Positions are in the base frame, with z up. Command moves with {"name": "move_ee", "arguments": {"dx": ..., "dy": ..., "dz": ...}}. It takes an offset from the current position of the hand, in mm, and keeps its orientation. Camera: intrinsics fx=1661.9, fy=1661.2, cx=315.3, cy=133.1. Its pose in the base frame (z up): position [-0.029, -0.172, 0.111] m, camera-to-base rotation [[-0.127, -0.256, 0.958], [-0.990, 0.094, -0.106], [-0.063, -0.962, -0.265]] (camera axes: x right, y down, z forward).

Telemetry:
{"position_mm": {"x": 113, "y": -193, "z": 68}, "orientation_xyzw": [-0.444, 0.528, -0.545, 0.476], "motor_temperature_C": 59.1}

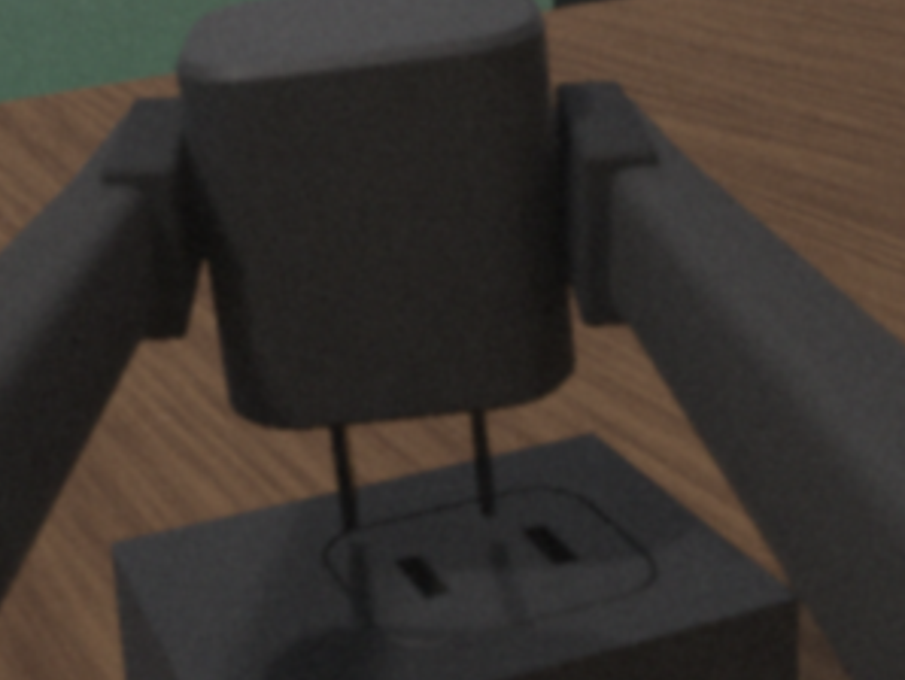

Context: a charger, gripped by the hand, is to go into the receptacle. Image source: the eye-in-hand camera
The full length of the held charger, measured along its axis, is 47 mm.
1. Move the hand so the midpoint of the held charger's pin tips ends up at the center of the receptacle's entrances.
{"name": "move_ee", "arguments": {"dx": -6, "dy": -5, "dz": -3}}
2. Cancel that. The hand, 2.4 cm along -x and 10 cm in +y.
{"name": "move_ee", "arguments": {"dx": -24, "dy": 100, "dz": 0}}
